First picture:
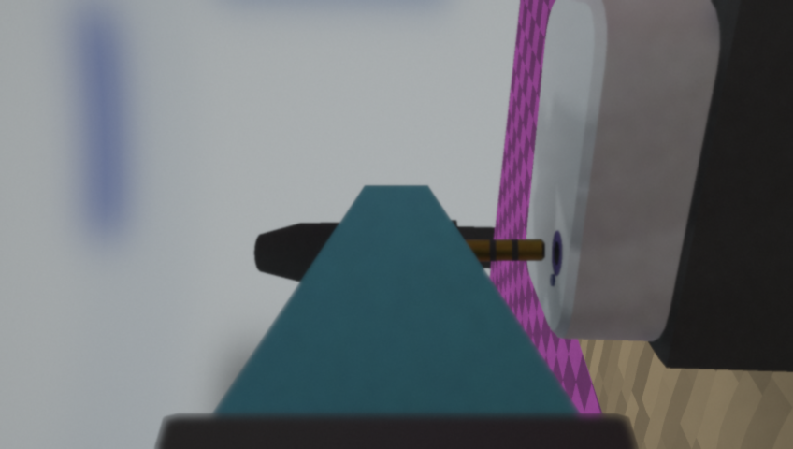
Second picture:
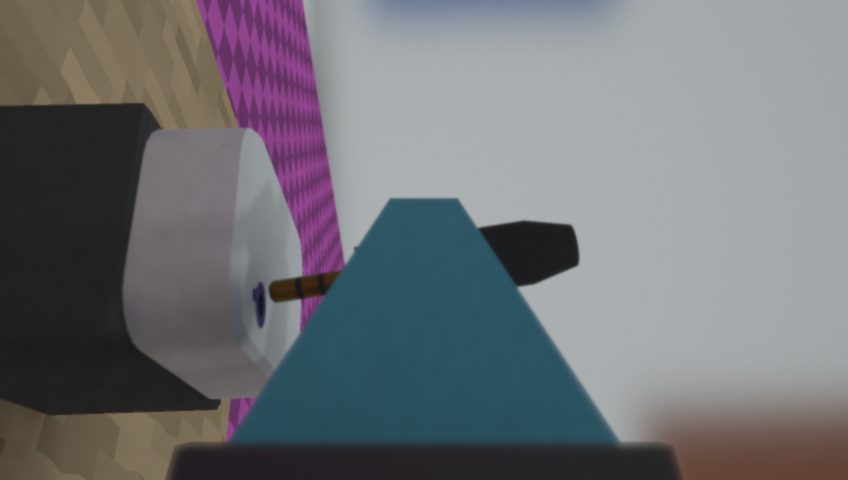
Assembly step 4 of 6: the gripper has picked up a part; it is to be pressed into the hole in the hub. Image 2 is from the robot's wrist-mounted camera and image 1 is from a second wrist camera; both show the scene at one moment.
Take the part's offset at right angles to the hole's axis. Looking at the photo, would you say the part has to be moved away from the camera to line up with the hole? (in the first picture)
No

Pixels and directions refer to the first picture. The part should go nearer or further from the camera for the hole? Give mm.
Nearer, 1.9 mm.

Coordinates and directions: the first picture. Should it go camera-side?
Yes.

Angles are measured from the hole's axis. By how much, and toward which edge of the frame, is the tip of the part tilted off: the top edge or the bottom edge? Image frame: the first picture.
2° toward the top edge

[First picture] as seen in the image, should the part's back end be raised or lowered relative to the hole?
it should be raised.

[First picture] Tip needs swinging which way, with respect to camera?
Away from the camera.

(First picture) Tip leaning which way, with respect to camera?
Toward the camera.
